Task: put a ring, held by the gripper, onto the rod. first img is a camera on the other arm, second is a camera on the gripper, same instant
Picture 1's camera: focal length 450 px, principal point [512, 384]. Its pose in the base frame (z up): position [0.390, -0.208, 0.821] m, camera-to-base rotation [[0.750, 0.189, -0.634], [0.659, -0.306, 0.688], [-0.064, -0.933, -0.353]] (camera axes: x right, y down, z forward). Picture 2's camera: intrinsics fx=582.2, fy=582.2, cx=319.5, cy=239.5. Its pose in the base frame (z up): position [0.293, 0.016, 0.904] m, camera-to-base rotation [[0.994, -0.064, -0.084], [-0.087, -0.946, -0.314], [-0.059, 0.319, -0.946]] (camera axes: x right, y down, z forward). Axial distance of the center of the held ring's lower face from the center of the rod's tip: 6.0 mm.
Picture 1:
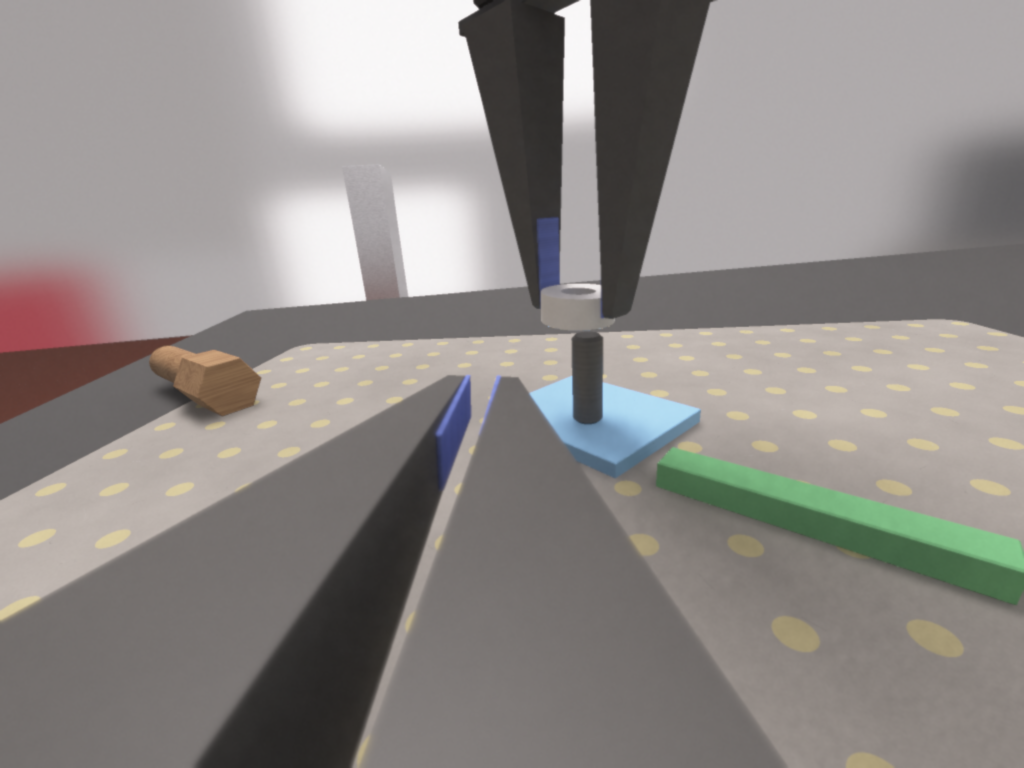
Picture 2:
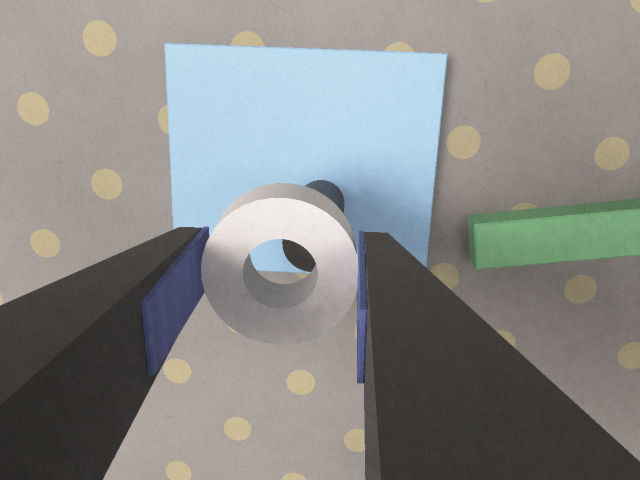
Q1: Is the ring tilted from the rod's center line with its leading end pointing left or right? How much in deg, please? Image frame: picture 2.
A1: 3° left
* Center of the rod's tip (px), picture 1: [587, 334]
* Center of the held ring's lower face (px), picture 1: [577, 320]
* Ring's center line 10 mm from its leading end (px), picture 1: [578, 299]
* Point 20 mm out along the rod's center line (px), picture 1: [587, 292]
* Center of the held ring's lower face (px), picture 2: [284, 252]
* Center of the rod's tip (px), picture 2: [311, 246]
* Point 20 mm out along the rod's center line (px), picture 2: [304, 276]
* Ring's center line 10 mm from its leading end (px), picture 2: [281, 267]
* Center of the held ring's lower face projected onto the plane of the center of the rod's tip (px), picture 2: [286, 244]
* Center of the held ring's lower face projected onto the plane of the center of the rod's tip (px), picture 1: [577, 332]
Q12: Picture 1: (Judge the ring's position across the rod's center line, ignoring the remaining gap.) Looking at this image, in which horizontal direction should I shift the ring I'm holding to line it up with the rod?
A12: To the right.
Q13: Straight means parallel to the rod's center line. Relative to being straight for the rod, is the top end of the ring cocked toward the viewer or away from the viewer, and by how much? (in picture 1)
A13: Toward the viewer, 2°
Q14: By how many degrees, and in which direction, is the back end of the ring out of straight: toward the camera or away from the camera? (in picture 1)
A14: 2°, toward the camera
